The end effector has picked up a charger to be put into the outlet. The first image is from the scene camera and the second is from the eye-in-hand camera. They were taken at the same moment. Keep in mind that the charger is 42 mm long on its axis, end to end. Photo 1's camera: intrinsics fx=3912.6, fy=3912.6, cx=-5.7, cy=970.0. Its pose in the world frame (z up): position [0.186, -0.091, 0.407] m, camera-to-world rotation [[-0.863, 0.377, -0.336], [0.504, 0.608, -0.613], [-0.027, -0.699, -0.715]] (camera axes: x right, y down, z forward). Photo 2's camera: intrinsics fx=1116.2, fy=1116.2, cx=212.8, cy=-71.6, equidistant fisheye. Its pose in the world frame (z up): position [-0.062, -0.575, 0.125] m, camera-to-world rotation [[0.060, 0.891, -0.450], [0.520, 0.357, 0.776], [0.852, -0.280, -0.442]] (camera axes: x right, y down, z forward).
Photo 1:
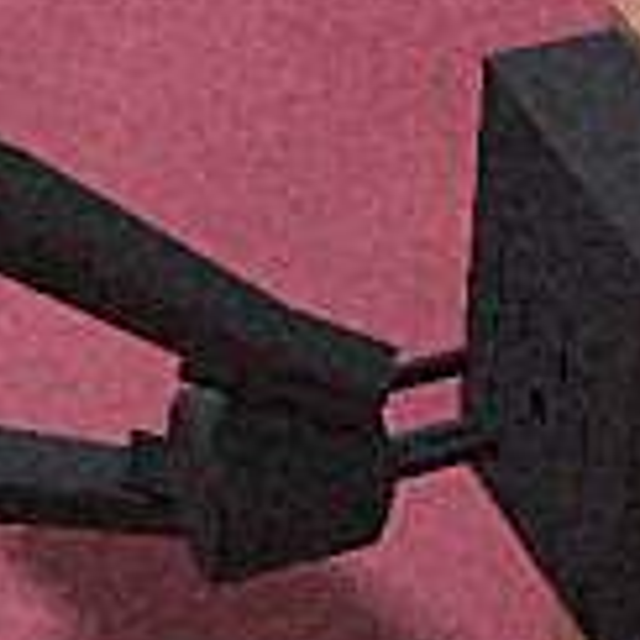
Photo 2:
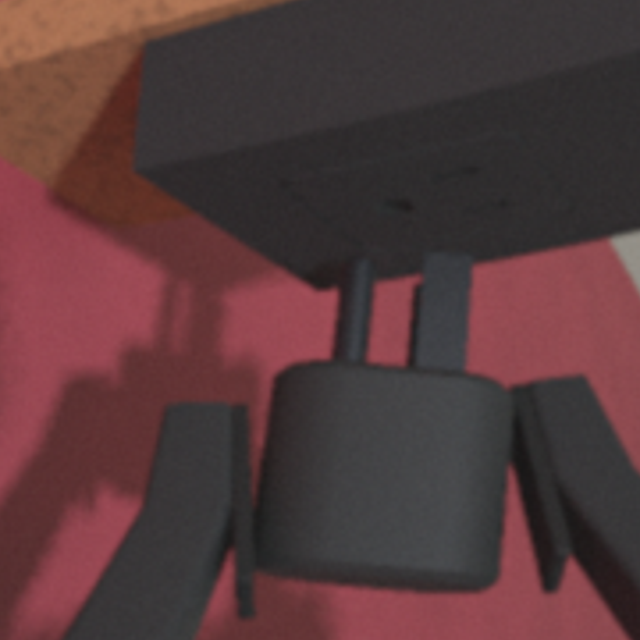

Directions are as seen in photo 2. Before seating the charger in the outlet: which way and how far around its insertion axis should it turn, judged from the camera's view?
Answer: counterclockwise 29°
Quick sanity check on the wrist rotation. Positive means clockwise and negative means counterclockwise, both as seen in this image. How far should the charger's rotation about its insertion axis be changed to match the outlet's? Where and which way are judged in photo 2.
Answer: -29°
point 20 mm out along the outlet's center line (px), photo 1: (406, 404)
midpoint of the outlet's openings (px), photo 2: (433, 199)
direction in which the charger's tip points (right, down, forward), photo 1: [0.96, -0.27, 0.10]
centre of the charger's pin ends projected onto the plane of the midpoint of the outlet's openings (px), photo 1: (538, 401)
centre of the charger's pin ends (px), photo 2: (404, 266)
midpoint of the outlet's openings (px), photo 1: (540, 374)
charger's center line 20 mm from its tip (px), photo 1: (343, 450)
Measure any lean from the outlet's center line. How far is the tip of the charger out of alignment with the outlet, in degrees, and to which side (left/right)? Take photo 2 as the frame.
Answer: 6 degrees, right
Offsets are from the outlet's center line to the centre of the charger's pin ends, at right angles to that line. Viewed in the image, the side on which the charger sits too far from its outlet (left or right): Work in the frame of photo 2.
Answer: Left
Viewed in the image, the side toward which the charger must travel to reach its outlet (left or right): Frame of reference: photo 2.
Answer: Right
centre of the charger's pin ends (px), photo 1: (480, 414)
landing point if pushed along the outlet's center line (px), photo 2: (402, 206)
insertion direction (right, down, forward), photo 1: [0.95, -0.24, 0.20]
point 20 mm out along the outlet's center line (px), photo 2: (438, 341)
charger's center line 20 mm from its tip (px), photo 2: (389, 411)
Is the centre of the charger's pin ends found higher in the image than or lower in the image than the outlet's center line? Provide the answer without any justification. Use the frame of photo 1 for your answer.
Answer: lower
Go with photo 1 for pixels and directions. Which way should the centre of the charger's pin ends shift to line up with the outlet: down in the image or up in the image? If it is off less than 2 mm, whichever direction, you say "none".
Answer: up
